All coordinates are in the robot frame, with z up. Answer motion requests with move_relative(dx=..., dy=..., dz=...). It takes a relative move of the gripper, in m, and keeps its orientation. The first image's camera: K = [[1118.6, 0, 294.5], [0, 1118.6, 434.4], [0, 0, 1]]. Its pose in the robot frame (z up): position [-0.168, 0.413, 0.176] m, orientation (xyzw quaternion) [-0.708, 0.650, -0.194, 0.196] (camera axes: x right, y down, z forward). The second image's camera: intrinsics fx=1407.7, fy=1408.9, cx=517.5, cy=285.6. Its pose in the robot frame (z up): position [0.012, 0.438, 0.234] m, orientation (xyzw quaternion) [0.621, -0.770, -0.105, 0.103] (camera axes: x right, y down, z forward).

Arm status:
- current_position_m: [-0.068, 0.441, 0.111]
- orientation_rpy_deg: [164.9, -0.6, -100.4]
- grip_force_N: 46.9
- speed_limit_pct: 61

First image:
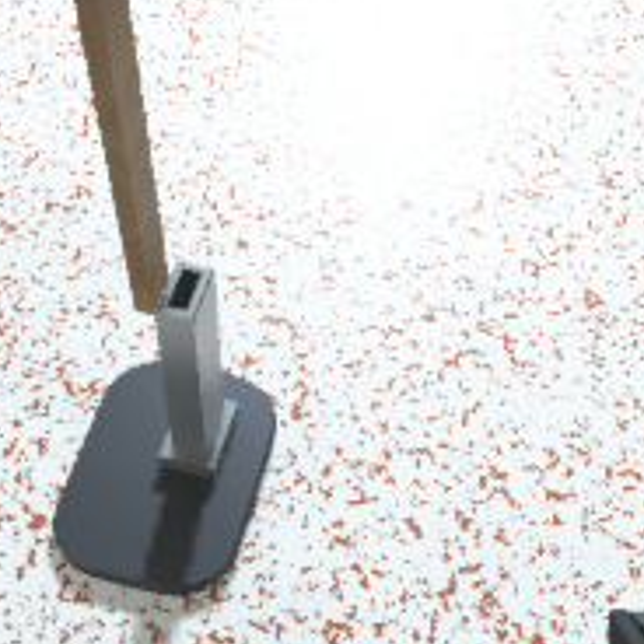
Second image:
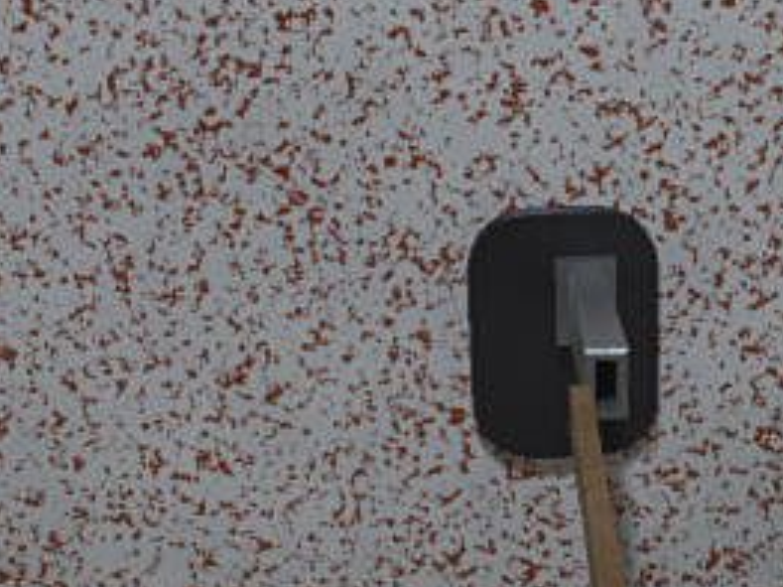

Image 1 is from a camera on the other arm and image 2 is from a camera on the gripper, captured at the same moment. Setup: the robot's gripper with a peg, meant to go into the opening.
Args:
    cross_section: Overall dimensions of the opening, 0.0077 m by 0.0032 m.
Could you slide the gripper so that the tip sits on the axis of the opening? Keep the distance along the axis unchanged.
move_relative(dx=0.002, dy=-0.004, dz=0.000)

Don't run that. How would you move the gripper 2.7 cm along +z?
move_relative(dx=0.000, dy=0.000, dz=0.027)
